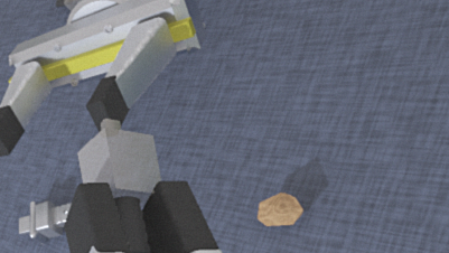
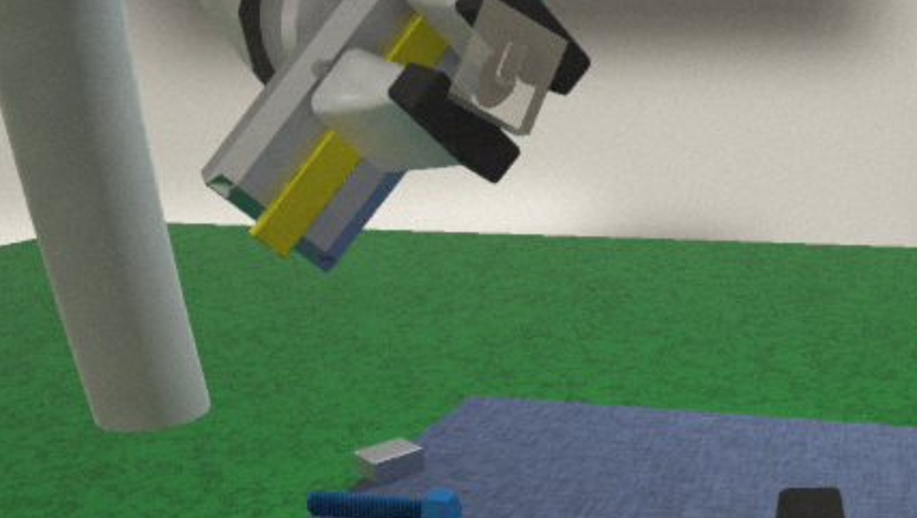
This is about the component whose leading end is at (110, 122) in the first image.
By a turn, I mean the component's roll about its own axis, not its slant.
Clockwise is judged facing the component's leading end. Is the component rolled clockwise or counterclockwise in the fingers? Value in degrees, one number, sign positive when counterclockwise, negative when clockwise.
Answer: 16

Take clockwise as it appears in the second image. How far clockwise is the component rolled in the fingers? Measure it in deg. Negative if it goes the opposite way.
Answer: -16

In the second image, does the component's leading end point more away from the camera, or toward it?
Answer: Toward

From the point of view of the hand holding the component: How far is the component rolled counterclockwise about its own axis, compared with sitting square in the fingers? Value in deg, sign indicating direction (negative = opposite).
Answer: -16
